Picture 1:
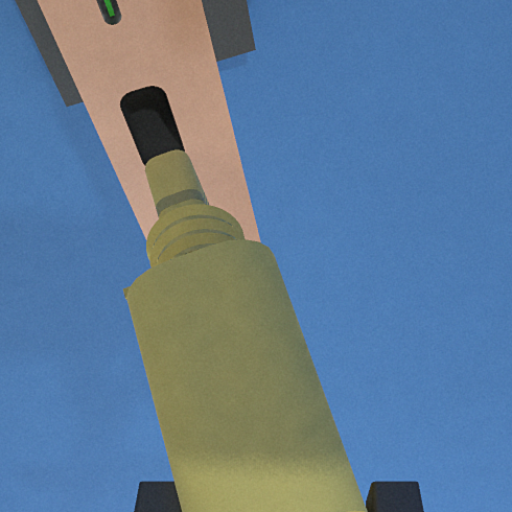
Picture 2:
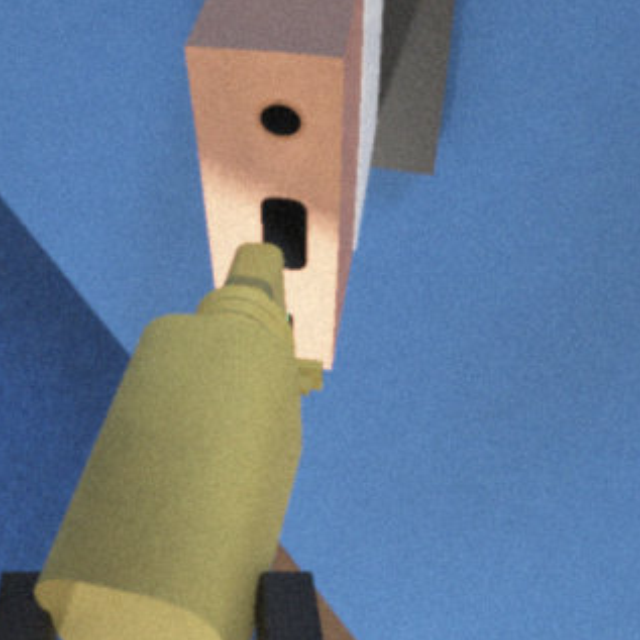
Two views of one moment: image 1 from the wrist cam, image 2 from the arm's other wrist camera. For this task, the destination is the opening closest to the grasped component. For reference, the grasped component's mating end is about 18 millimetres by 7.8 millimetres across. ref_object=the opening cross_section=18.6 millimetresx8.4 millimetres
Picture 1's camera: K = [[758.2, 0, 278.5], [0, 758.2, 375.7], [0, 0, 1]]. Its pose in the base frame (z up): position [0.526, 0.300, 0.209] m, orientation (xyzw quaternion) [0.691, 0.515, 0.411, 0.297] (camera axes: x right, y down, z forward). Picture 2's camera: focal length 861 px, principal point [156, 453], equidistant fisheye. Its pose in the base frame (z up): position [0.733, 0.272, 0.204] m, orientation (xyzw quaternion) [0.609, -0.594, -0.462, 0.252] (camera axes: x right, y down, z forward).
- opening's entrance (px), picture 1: [154, 129]
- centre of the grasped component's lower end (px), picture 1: [177, 184]
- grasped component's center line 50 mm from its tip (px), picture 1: [258, 443]
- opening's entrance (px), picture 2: [284, 235]
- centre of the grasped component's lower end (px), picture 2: [263, 281]
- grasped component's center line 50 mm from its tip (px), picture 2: [179, 537]
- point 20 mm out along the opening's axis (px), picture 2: [262, 321]
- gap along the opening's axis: 13 mm
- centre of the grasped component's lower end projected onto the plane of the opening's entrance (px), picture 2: [277, 227]
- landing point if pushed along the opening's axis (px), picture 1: [163, 134]
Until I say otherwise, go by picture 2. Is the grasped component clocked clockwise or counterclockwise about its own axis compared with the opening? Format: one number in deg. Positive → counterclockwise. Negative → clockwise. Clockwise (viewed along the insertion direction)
+3
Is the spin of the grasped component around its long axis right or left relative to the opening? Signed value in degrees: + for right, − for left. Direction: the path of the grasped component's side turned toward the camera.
-3
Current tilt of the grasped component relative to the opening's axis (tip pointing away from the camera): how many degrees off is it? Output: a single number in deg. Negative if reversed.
+6
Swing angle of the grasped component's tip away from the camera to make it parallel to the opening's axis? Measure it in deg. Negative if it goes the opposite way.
-6
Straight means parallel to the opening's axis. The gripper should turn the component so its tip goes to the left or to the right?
So the tip goes to the left.
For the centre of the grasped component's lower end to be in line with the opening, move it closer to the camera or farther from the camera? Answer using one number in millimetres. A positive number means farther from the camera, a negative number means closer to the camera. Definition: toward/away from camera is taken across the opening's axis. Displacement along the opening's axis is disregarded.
+1
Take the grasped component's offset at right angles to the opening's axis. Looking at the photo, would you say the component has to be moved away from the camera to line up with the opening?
Yes
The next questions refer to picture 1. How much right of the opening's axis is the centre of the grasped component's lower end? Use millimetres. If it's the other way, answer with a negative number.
+1
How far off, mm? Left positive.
-1 mm
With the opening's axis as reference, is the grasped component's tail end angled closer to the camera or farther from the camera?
farther
